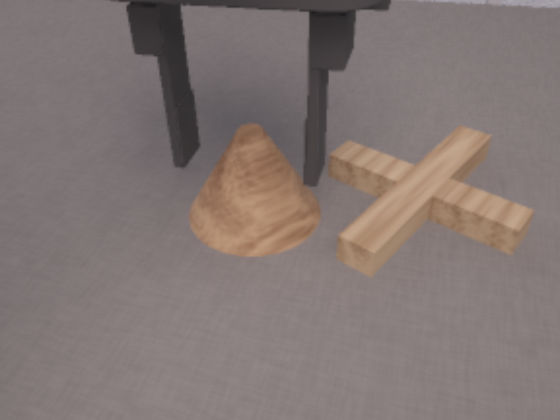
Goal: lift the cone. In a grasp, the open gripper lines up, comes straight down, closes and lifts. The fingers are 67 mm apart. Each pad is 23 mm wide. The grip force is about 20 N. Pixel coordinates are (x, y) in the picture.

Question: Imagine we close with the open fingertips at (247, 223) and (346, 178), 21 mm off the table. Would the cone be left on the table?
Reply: Yes.
